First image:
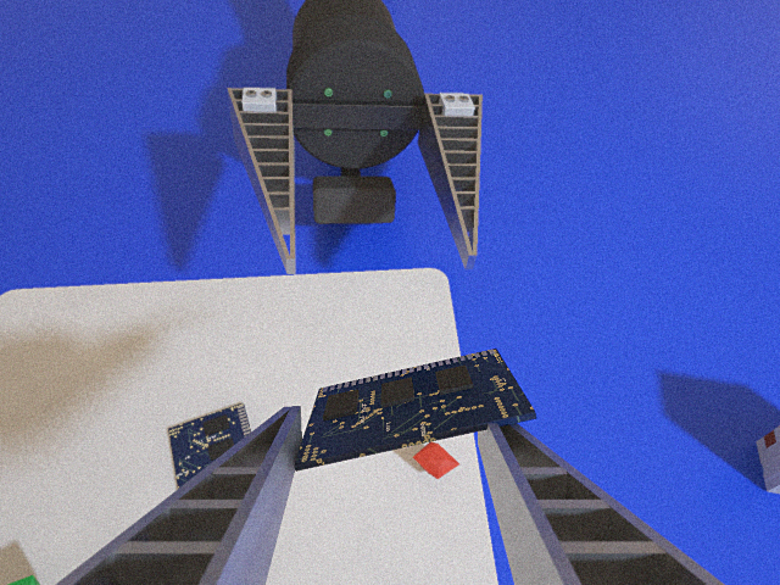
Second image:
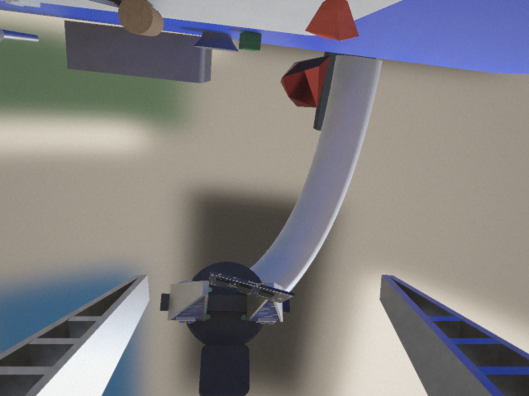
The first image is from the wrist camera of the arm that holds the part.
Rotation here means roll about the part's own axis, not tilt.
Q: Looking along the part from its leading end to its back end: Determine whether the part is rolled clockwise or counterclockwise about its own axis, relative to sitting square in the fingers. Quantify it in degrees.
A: Clockwise, 13°
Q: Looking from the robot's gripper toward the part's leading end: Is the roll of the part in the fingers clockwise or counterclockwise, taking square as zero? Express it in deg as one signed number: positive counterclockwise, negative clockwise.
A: 13
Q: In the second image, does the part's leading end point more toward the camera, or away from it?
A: Toward
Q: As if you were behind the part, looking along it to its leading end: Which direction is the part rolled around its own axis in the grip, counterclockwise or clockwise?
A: Counterclockwise
